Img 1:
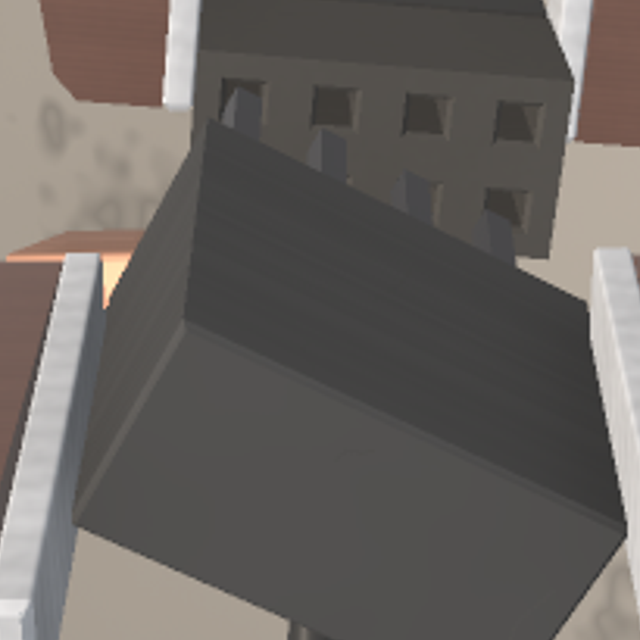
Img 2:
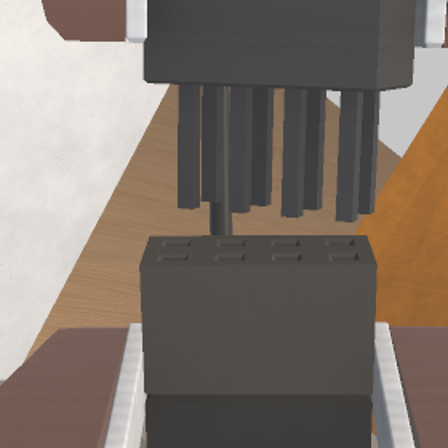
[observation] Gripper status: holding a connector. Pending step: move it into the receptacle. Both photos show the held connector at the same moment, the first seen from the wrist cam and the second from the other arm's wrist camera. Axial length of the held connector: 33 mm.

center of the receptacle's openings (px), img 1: [376, 157]
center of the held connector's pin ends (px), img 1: [346, 203]
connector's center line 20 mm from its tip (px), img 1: [347, 383]
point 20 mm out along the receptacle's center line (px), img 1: [396, 298]
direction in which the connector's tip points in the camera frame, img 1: [0.03, -0.49, 0.87]
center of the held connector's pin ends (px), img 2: [275, 210]
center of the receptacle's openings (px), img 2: [258, 249]
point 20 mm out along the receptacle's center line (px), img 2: [257, 21]
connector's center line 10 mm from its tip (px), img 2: [278, 98]
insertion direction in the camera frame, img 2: [0.01, 0.93, 0.36]
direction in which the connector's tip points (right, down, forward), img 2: [-0.02, 0.96, 0.29]
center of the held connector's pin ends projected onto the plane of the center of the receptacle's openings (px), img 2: [275, 244]
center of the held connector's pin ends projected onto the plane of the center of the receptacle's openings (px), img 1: [344, 182]
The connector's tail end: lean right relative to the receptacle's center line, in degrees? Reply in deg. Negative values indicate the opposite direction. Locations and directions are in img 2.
+1
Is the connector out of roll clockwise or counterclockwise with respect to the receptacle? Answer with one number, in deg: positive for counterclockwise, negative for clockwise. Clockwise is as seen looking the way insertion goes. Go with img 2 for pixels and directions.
-22
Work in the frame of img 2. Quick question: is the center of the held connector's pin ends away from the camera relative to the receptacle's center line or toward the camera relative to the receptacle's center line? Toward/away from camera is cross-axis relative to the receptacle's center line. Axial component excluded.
away
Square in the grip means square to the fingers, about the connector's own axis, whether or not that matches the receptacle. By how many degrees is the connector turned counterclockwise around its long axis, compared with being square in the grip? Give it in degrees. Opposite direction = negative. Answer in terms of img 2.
-29
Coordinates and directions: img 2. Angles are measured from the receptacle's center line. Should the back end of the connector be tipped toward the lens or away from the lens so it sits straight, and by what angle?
Toward the lens, 4°
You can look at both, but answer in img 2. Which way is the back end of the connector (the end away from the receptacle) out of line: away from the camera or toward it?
Away from the camera
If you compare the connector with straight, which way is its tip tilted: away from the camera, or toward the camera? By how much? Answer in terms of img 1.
Toward the camera, 4 degrees
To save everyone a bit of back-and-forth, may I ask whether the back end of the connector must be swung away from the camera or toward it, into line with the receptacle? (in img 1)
Toward
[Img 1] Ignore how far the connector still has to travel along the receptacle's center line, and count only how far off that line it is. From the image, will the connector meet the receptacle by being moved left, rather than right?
No
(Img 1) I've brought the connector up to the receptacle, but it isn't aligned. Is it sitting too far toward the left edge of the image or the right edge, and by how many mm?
The left edge, 2 mm
